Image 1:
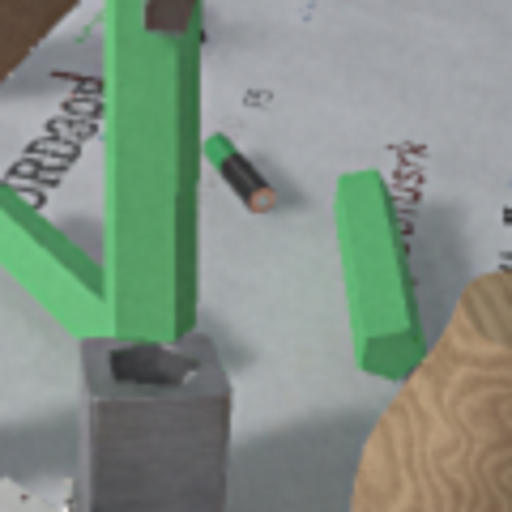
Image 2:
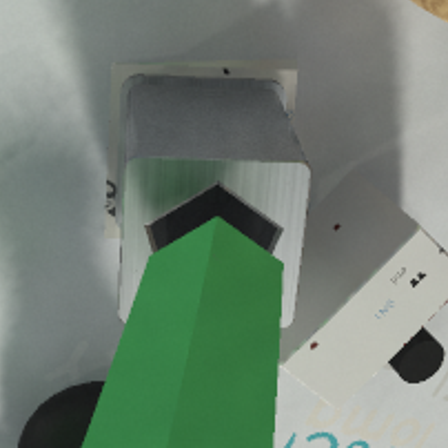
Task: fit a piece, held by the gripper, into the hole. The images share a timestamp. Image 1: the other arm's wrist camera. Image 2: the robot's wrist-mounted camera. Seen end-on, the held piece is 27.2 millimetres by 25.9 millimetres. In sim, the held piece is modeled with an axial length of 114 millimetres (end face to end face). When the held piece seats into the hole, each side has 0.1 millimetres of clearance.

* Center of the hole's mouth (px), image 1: [152, 364]
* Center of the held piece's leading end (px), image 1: [148, 332]
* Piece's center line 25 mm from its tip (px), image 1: [149, 248]
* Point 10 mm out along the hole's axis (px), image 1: [153, 333]
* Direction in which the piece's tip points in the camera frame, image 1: [-0.01, 0.97, 0.25]
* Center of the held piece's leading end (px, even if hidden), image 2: [216, 276]
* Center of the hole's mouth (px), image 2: [212, 247]
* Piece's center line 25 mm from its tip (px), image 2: [204, 338]
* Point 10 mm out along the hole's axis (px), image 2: [216, 269]
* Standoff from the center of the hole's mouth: 10.5 mm
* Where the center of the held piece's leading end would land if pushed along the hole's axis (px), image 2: [212, 253]
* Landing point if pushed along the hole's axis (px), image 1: [147, 364]
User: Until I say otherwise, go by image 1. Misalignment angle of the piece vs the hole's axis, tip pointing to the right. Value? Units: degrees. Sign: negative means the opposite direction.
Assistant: 1
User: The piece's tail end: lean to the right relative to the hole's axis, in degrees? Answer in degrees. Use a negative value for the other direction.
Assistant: -1
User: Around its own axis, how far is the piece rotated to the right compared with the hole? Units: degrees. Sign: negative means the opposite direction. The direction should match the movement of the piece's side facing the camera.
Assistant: 3
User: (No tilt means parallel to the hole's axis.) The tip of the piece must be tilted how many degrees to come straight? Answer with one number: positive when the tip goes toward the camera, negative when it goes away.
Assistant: -9°
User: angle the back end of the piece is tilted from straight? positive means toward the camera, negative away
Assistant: -9°
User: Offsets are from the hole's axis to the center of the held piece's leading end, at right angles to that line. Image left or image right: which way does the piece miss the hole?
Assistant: Image left
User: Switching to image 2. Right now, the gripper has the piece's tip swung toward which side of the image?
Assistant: Right
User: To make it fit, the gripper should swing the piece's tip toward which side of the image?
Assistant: Left
